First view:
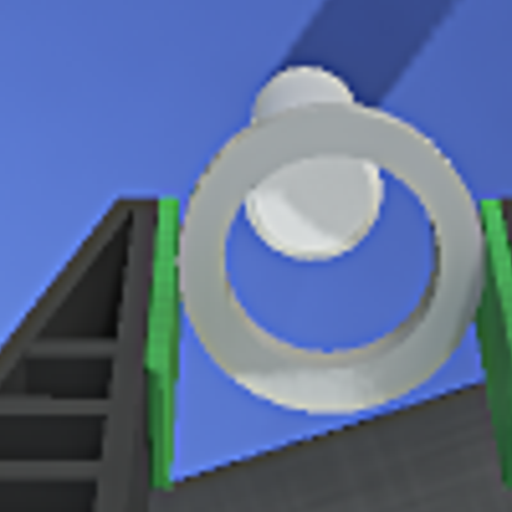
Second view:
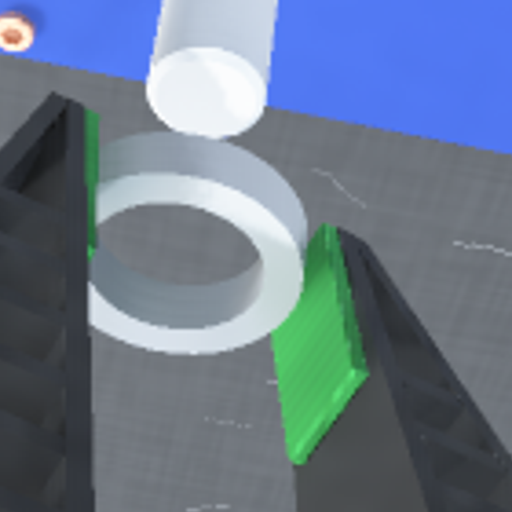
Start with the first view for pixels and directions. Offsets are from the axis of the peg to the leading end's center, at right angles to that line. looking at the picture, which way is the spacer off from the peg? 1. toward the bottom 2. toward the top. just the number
1
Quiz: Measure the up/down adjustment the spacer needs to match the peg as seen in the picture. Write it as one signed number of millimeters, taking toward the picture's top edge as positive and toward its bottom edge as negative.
+1 mm
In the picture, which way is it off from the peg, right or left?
right
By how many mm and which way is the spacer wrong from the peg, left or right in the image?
1 mm right
